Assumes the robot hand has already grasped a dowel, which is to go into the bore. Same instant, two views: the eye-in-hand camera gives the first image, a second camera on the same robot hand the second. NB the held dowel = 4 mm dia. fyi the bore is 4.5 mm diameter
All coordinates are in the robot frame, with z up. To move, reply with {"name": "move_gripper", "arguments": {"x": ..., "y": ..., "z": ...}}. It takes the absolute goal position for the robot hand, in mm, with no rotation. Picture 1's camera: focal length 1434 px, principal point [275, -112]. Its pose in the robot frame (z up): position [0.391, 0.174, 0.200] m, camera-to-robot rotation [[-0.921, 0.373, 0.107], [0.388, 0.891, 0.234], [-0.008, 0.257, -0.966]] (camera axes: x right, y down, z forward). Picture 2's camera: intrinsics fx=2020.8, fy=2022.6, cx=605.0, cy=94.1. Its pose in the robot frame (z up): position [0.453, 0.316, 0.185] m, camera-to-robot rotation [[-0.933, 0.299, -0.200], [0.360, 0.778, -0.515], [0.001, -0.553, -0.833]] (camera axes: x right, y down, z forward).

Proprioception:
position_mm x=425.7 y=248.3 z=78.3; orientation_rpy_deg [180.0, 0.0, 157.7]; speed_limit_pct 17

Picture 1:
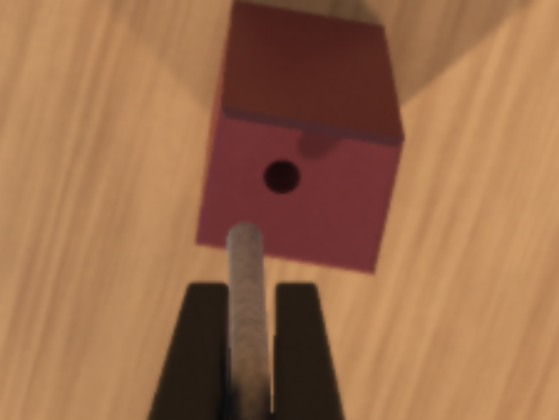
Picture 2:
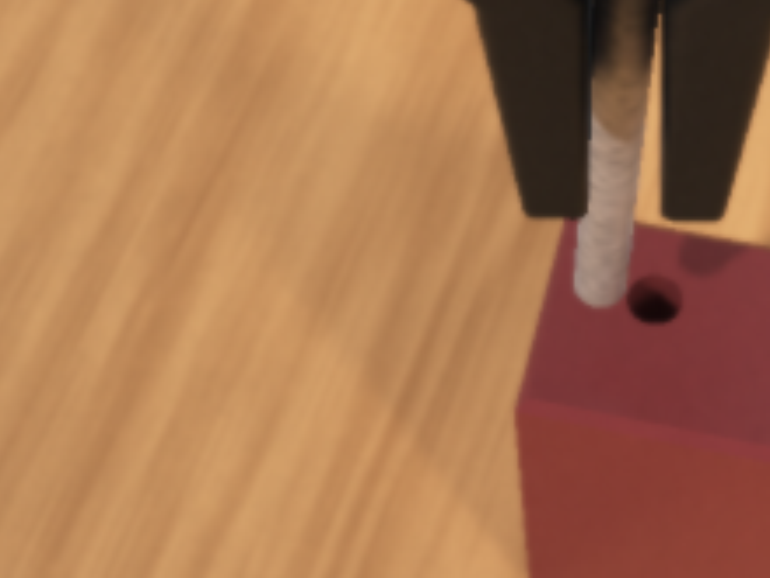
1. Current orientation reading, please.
[180.0, 0.0, 157.7]
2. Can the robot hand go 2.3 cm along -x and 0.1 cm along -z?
{"name": "move_gripper", "arguments": {"x": 402.7, "y": 248.3, "z": 77.3}}
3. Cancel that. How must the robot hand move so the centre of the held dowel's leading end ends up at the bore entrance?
{"name": "move_gripper", "arguments": {"x": 420.4, "y": 246.8, "z": 69.9}}
